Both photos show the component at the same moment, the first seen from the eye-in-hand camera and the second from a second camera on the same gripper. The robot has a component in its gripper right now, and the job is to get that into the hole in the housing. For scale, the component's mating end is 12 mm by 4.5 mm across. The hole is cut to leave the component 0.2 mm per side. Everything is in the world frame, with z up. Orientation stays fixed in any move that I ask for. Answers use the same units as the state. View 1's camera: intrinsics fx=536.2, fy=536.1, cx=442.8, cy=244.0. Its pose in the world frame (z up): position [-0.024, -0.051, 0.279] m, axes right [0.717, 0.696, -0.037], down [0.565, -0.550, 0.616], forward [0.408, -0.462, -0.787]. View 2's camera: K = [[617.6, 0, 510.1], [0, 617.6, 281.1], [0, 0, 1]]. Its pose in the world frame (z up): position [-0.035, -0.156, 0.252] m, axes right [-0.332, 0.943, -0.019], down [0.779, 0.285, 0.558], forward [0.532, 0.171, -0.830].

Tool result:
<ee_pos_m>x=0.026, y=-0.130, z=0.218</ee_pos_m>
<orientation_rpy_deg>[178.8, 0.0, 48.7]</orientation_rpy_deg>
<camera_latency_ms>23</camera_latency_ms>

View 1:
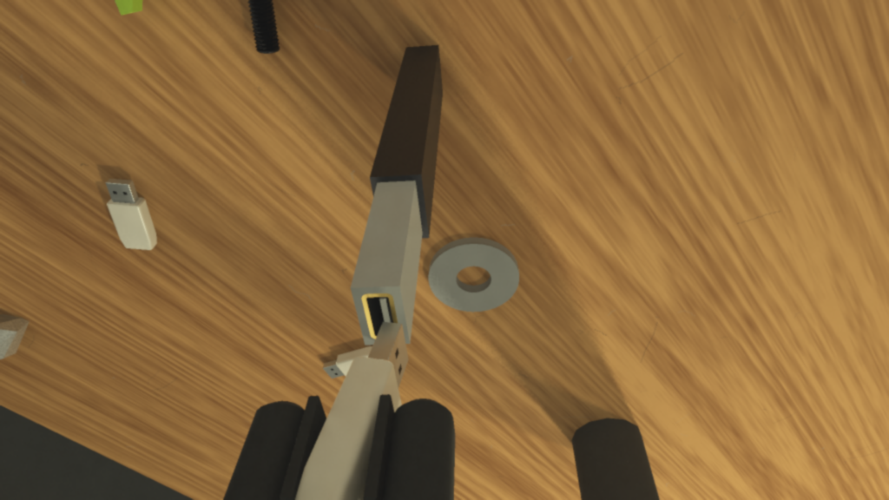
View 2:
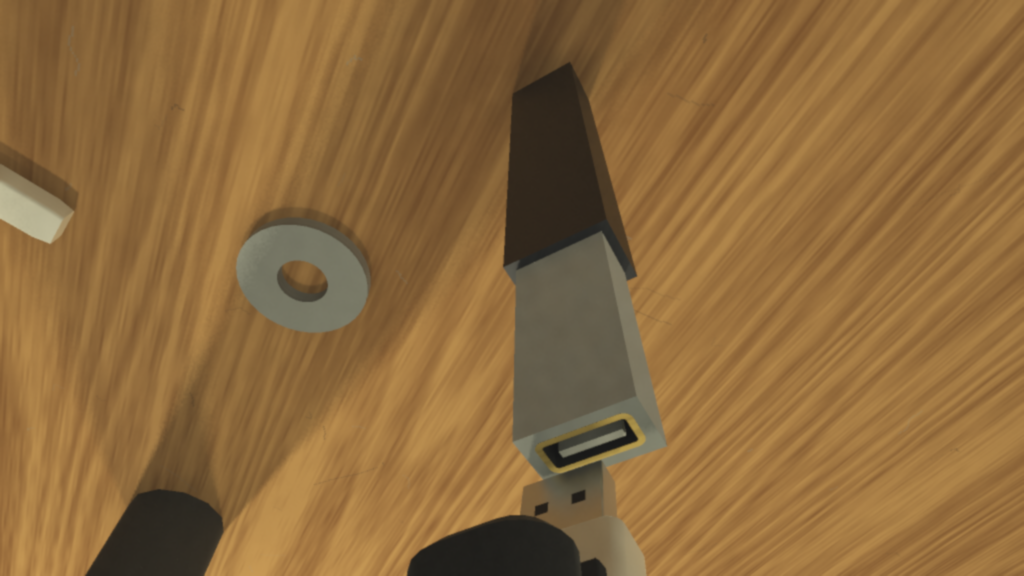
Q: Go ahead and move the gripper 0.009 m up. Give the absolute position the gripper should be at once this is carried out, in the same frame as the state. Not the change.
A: x=0.026, y=-0.130, z=0.227
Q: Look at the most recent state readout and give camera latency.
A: 23 ms
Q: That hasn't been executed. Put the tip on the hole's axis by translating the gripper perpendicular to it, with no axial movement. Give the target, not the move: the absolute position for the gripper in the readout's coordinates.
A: x=0.020, y=-0.129, z=0.218
